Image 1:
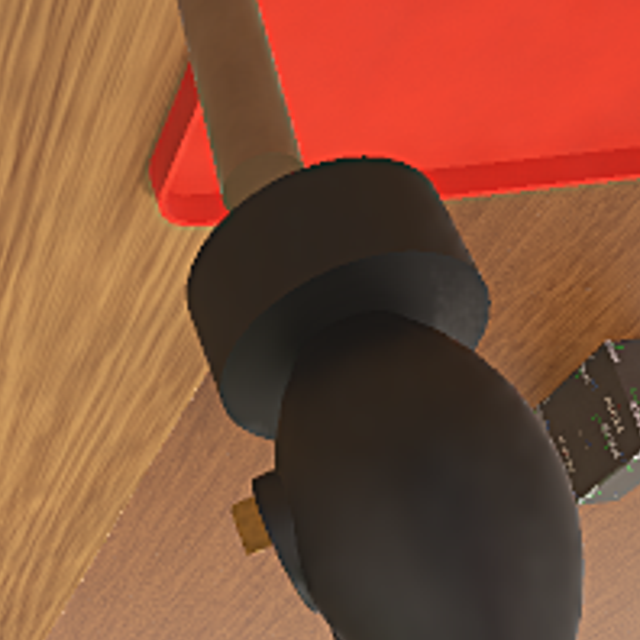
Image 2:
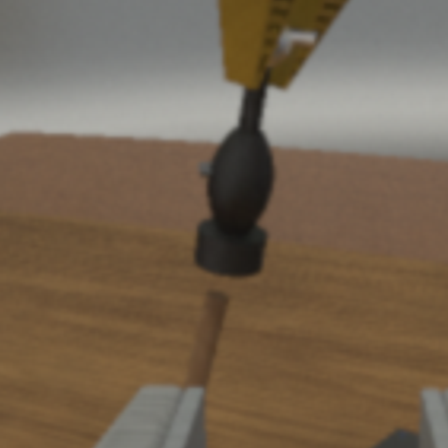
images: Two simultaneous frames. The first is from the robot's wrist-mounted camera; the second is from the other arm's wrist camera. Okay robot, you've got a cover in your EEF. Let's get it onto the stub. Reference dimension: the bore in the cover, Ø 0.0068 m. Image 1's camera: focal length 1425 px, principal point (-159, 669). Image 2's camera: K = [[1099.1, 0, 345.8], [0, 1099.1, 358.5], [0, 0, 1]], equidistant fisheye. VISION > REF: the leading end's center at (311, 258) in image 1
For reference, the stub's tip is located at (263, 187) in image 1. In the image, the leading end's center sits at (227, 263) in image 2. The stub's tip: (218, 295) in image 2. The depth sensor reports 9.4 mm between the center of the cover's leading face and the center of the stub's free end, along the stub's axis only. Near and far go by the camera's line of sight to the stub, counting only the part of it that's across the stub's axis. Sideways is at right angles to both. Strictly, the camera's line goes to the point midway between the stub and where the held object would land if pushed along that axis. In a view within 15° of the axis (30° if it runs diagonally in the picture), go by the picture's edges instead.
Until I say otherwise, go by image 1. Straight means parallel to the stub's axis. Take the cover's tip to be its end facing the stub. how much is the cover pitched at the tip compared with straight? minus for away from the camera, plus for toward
+6°

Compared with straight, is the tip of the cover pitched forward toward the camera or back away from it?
The tip is pitched forward toward the camera.
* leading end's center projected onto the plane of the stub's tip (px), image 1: (288, 174)
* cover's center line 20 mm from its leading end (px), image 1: (406, 476)
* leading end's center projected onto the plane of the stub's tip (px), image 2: (219, 297)
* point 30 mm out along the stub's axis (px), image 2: (246, 186)
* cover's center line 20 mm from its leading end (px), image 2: (239, 191)
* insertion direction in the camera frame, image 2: [-0.27, 0.91, 0.33]

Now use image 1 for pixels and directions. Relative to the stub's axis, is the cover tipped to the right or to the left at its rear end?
right

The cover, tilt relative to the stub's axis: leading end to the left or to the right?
left
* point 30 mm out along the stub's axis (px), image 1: (340, 488)
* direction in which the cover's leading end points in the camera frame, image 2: [-0.18, 0.88, 0.43]

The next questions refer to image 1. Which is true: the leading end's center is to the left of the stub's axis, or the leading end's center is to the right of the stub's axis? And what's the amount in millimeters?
2 mm right

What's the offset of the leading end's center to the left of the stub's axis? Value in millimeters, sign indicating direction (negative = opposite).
-2
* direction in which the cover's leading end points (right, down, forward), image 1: [-0.14, -0.85, 0.52]

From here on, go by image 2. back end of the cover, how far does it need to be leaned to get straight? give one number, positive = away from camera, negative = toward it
+6°

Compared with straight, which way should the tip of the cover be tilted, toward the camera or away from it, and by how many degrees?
Toward the camera, 6°
